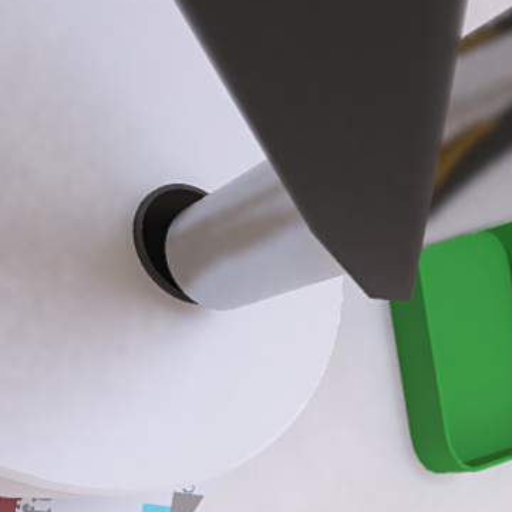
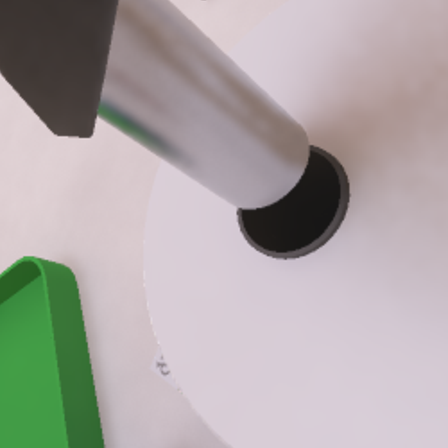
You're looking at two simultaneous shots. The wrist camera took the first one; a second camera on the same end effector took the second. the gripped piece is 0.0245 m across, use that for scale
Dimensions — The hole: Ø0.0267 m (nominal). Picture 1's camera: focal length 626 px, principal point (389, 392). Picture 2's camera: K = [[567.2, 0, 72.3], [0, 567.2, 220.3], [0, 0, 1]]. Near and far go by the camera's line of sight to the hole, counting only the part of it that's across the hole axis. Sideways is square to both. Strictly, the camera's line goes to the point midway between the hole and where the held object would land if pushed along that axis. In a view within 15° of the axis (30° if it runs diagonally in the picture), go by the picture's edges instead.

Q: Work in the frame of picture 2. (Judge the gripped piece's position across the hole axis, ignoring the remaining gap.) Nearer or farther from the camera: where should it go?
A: nearer
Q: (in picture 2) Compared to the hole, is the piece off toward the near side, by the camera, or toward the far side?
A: Toward the far side, 4.6 mm.
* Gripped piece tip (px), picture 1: (217, 257)
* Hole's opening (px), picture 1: (194, 243)
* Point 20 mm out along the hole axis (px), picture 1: (242, 218)
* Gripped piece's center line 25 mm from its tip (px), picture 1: (278, 229)
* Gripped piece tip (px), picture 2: (259, 161)
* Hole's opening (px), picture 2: (287, 200)
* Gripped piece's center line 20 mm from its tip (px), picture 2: (212, 124)
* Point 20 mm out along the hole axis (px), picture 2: (239, 175)
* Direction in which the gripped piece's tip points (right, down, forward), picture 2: [0.71, 0.34, 0.62]
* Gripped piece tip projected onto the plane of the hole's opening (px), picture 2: (284, 175)
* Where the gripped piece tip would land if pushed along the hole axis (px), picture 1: (192, 269)
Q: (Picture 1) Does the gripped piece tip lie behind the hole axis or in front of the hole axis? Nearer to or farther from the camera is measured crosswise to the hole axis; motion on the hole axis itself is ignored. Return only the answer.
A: In front
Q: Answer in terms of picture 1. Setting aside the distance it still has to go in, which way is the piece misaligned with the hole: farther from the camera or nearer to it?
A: Nearer
